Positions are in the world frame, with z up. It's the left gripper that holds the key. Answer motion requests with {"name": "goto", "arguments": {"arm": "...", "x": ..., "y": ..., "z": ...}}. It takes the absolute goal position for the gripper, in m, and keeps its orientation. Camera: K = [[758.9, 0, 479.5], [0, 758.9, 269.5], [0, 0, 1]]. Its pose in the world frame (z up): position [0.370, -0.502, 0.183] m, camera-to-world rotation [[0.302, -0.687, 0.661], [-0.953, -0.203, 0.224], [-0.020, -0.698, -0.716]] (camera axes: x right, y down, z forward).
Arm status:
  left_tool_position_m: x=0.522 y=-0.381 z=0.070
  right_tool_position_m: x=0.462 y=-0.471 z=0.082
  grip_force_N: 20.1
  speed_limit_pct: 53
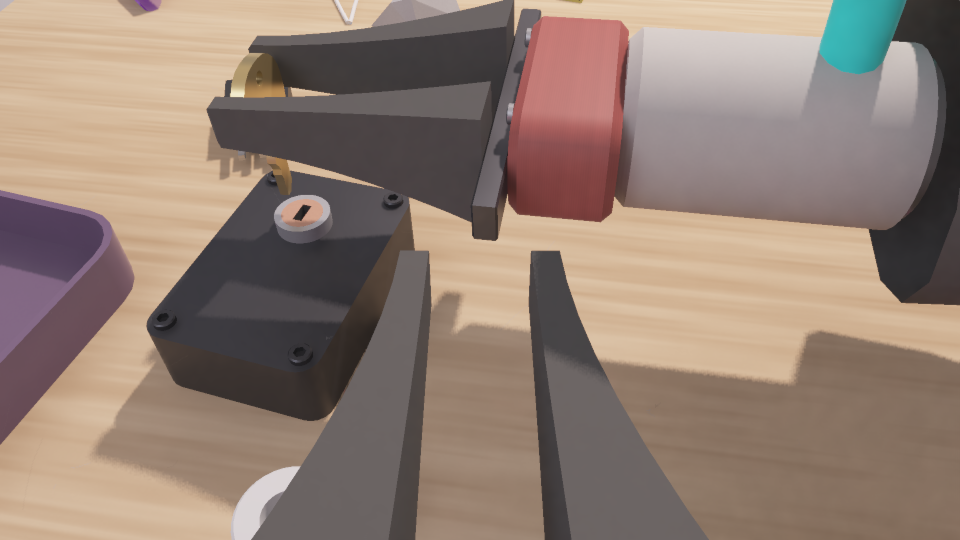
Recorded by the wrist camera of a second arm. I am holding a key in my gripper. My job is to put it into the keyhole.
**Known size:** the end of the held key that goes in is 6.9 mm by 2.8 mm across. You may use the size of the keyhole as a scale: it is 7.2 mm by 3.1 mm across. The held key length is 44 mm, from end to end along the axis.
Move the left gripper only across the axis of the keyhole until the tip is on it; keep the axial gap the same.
{"name": "goto", "arguments": {"arm": "left", "x": 0.521, "y": -0.386, "z": 0.070}}
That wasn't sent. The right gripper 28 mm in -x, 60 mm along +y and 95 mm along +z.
{"name": "goto", "arguments": {"arm": "right", "x": 0.434, "y": -0.411, "z": 0.177}}
